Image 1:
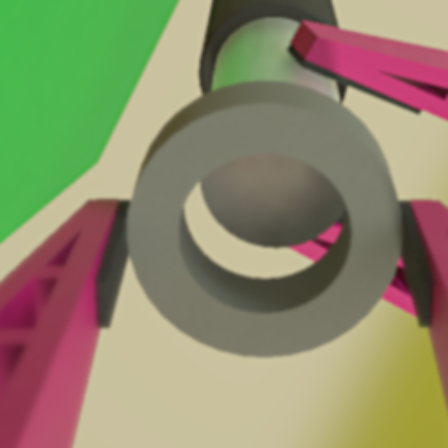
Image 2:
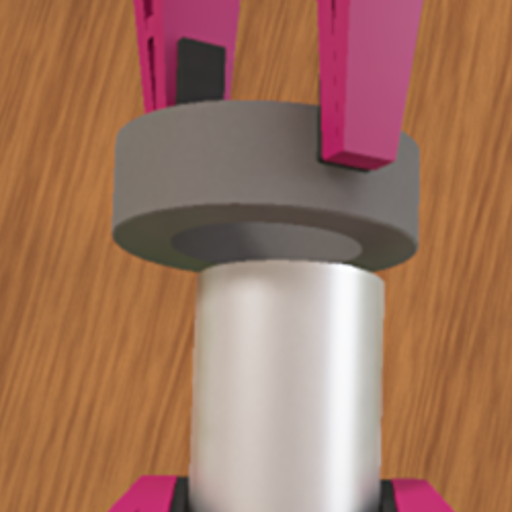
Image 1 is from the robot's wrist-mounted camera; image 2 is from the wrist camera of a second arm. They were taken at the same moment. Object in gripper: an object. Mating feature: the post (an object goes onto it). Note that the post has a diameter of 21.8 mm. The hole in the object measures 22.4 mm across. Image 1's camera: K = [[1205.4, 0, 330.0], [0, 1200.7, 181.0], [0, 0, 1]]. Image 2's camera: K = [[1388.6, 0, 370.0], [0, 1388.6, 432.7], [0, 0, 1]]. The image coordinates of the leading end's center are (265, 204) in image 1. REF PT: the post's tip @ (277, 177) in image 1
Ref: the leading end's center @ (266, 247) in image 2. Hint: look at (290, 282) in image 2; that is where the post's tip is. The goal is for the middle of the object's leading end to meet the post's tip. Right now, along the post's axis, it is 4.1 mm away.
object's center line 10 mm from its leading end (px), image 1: (265, 231)
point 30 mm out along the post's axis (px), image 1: (279, 263)
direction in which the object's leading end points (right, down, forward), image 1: [-0.05, -0.34, 0.94]
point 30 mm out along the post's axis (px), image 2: (297, 33)
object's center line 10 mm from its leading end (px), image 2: (268, 163)
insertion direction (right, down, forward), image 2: [-0.02, 0.99, -0.11]
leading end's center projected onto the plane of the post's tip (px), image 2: (265, 281)
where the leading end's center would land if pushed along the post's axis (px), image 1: (265, 193)

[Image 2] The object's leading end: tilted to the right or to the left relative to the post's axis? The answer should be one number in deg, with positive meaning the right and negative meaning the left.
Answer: 0.0

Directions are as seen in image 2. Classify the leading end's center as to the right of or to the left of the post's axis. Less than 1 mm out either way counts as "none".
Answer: left
